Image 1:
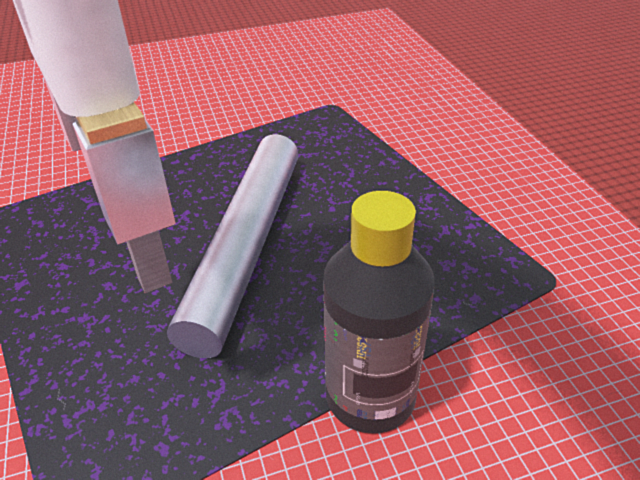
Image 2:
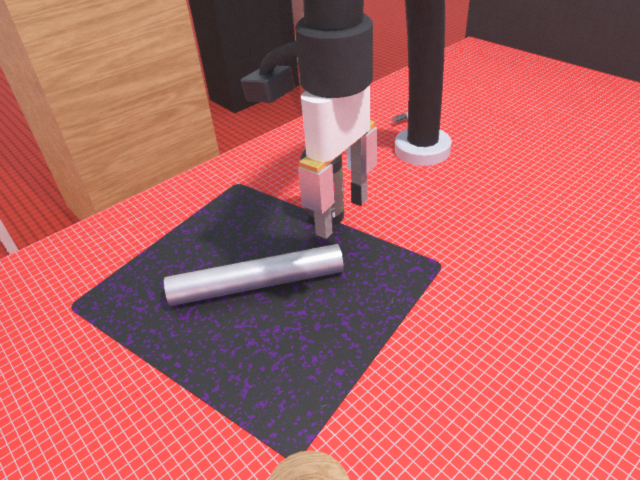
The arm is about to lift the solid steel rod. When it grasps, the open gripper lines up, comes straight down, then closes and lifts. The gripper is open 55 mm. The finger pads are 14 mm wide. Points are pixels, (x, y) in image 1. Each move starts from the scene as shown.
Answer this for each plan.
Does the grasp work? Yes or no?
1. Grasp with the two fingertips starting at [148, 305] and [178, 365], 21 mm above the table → No
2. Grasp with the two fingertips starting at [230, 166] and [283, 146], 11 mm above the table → No
